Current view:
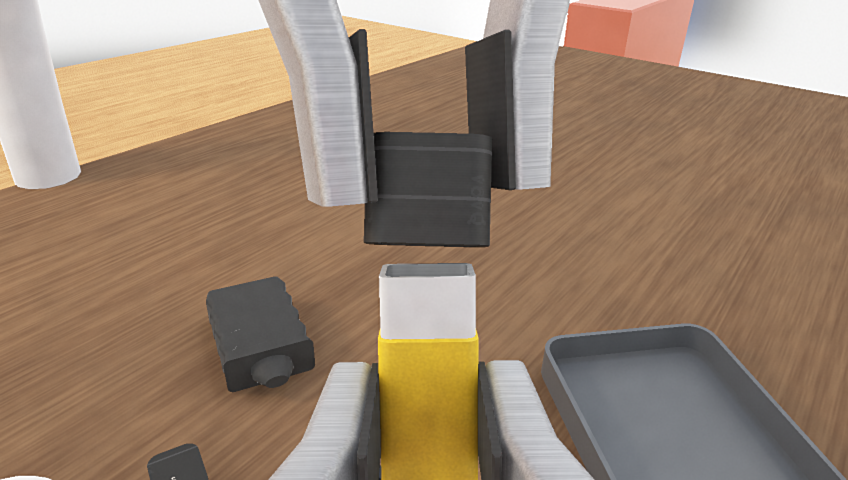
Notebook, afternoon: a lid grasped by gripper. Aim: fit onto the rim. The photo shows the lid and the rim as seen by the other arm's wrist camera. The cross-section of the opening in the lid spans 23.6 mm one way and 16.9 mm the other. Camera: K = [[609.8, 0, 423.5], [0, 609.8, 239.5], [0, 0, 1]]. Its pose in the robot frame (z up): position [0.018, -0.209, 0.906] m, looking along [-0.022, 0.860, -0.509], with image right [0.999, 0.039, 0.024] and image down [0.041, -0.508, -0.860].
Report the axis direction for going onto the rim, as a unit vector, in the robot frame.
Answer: [0.05, -0.36, -0.93]
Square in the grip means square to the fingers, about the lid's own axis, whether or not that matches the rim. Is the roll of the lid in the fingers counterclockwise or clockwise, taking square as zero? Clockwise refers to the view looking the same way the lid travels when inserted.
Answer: Clockwise
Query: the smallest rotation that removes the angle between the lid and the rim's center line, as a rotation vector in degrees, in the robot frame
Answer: [11, -2, 1]
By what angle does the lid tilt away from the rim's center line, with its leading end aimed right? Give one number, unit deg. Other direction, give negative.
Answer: -2
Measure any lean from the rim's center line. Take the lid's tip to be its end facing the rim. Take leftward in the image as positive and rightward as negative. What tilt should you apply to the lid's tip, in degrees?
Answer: -2°
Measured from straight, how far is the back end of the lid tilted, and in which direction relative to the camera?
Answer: 11°, away from the camera
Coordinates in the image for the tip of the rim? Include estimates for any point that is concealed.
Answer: [427, 269]
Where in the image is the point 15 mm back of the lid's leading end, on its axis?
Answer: [428, 181]
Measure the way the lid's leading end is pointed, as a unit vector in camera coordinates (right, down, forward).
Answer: [-0.03, 1.00, -0.03]
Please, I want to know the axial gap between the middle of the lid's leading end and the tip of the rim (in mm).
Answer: 5.8
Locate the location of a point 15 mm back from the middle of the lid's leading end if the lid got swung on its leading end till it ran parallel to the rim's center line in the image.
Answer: [426, 180]
